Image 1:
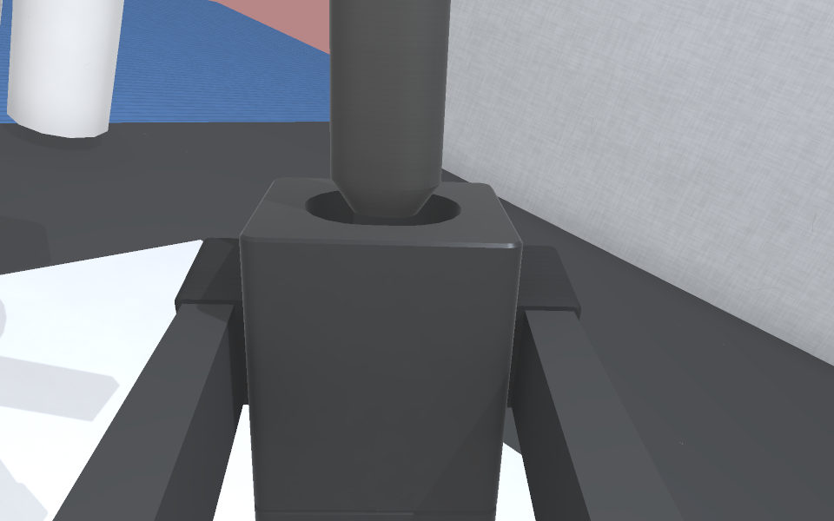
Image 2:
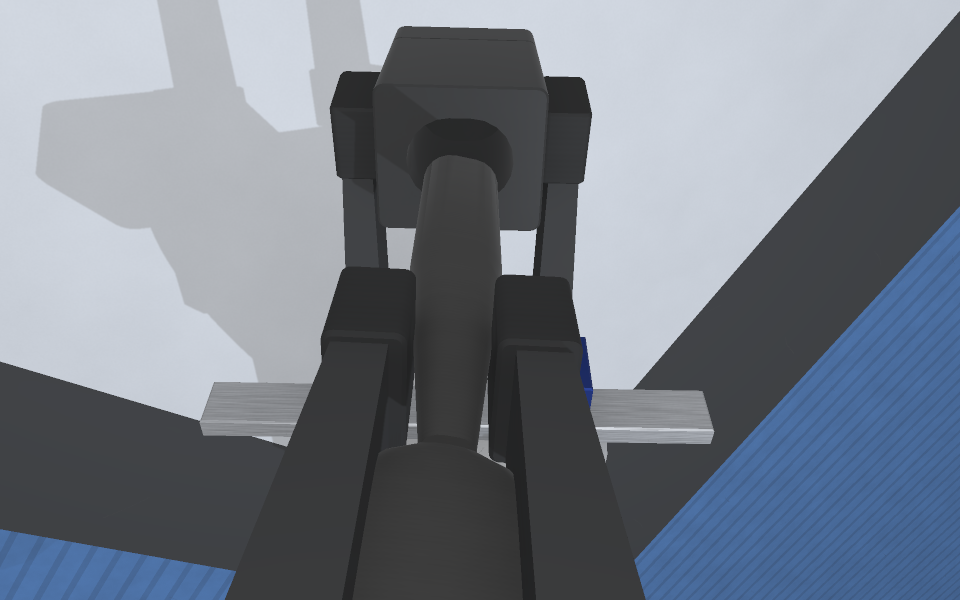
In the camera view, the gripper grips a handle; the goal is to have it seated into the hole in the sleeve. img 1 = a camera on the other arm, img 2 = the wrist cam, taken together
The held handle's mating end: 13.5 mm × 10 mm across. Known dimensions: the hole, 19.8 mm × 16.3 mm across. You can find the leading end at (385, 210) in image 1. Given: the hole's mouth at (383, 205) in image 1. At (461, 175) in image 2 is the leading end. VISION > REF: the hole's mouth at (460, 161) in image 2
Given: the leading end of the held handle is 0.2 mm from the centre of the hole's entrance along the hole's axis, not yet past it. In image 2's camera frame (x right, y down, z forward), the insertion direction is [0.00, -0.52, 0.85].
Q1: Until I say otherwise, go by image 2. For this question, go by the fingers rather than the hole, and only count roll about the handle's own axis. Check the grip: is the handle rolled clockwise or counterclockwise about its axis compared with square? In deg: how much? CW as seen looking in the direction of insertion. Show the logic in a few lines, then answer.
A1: Across its leading end, its midline runs from (440, 170) to (481, 179)
Square in the fingers, that would run from (439, 173) to (482, 176)
So it's rolled about 9° clockwise
Final answer: 9° clockwise
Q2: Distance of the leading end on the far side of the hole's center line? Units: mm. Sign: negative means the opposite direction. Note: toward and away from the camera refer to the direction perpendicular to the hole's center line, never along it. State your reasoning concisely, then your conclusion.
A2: Image 2: leading end at (461, 175), hole at (460, 161)
Image 1: leading end at (385, 210), hole at (383, 205)
Let g be the gap along the axis, d the offset away from image 2's camera, and s the offset to the right in image 2
s ≈ 0.3 mm
In image 2 it looks 2.4 mm out along the axis: 0.35 g + 0.94 d = 2.4
In image 1 it looks -0.5 mm out along the axis: 0.96 g - 0.27 d - 0.01 s = -0.5
Solving: g = 0.2 mm, d = 2.5 mm
Final answer: 2.5
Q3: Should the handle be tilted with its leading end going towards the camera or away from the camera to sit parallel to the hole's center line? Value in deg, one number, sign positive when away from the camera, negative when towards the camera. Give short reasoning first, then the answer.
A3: If it were straight, the handle would be seen about 21° from end-on
It's seen about 21° from end-on
Its back end leans 21 - 21 = 0°
Final answer: 0
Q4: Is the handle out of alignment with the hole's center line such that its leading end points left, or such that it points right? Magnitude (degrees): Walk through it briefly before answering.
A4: Leading end at (461, 175)
50 mm back along its center line: (454, 313)
If it were straight, that would be at (453, 314)
The difference has a component of 0.4 px right
At about 7.51 px/mm, that's 0.4 / 7.51 = 0.1 mm
Its back end leans asin(0.1 / 50) = 0° that way
Final answer: 0°
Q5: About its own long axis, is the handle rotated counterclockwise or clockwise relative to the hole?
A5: Clockwise
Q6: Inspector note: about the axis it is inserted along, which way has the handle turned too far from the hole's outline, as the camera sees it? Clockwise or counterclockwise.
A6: clockwise
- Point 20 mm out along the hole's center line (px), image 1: (387, 39)
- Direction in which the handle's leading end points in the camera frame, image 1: [-0.04, 0.93, 0.36]
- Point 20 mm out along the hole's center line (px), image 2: (457, 205)
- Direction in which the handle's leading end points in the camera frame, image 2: [-0.01, -0.52, 0.86]
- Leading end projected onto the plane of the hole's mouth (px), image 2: (461, 174)
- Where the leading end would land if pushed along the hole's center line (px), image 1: (385, 211)
